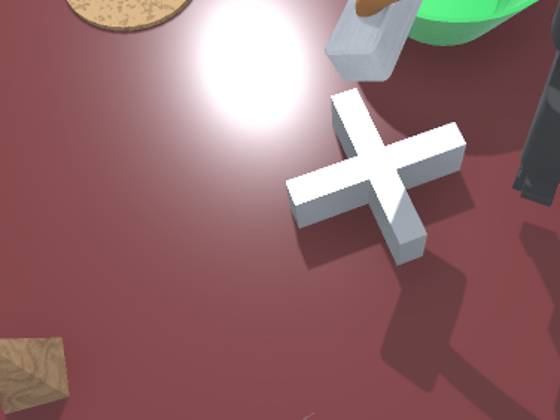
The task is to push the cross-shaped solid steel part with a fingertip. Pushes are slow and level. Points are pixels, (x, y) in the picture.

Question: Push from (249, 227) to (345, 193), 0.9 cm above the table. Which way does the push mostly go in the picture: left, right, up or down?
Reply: right

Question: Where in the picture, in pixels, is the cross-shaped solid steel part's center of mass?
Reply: (376, 175)

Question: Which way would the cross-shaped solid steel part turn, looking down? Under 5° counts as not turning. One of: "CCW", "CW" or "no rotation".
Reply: no rotation
